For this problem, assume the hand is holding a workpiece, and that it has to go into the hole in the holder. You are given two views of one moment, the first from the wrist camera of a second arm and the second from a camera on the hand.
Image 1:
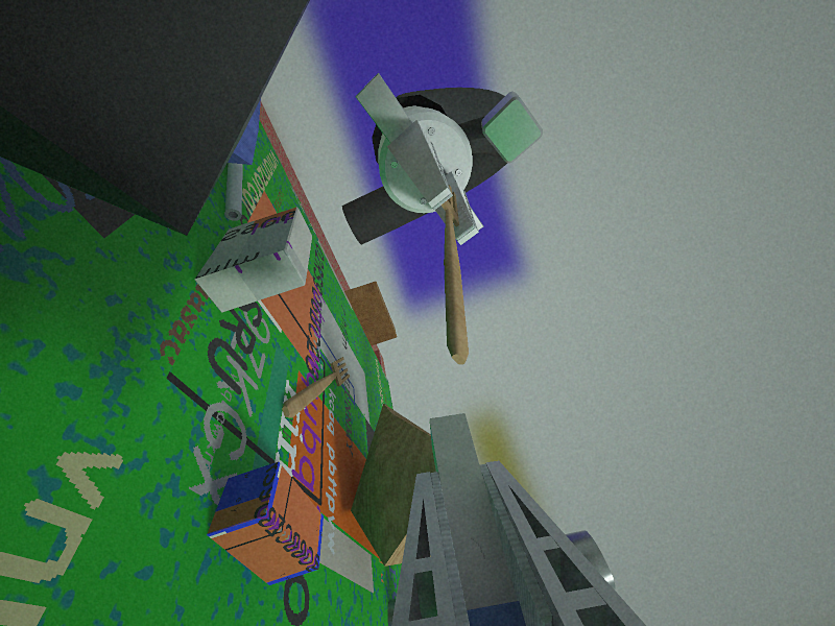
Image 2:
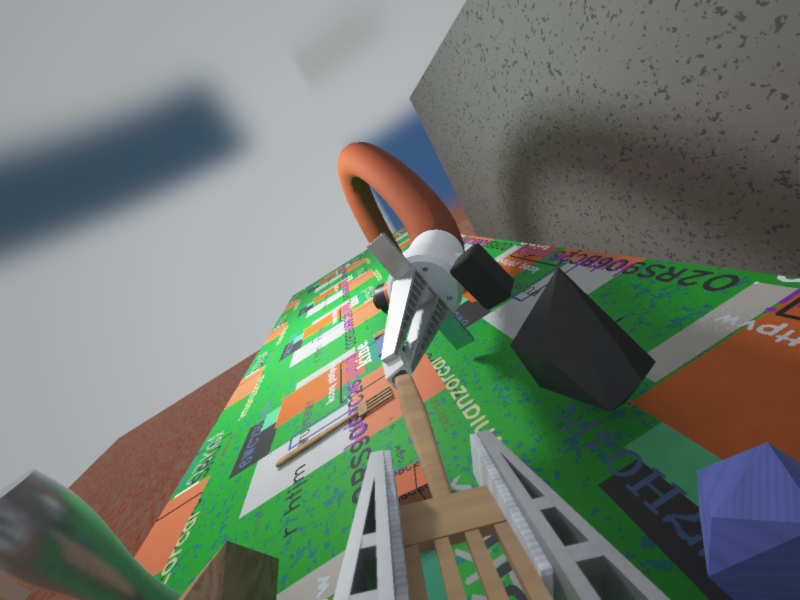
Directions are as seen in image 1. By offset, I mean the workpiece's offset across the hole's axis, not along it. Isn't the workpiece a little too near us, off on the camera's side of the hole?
Yes

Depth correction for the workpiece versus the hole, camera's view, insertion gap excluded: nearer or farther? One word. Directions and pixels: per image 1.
farther

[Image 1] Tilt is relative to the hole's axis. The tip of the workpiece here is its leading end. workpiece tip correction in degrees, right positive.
10

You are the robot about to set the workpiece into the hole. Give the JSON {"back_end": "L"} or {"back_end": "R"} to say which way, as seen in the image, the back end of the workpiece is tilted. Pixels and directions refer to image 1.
{"back_end": "R"}

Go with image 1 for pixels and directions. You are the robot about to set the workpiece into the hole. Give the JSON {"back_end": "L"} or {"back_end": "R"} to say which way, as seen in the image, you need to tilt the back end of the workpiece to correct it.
{"back_end": "L"}

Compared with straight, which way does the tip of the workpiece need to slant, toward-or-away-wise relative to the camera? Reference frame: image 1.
Toward the camera

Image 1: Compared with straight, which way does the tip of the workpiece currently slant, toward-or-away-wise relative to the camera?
Away from the camera

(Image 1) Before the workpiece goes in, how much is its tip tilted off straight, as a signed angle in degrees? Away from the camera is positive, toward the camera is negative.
+3°

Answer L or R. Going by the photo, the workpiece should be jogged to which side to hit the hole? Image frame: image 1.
L
